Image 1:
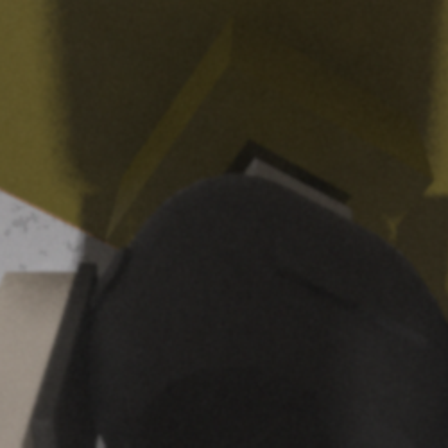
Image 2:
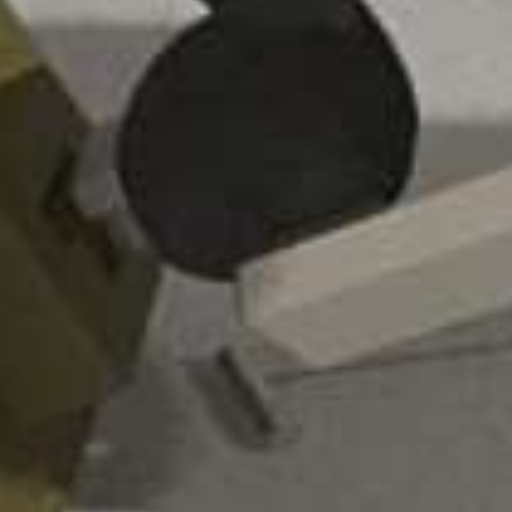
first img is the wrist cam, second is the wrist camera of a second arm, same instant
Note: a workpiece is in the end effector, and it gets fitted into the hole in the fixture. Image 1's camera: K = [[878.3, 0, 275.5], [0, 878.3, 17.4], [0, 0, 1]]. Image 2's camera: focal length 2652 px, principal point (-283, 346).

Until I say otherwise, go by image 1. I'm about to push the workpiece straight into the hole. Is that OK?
No. Shift the workpiece 0.6 mm to the left and 1.3 mm away from the viewer. Then guide it straight in.
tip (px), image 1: (273, 221)
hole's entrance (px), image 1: (267, 211)
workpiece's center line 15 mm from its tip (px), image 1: (274, 322)
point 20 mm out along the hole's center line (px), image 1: (268, 345)
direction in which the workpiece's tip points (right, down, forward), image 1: [-0.01, -0.38, 0.92]
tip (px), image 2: (108, 200)
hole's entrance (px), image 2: (86, 222)
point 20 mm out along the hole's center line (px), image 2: (253, 152)
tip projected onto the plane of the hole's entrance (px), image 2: (78, 213)
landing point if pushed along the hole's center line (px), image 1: (273, 201)
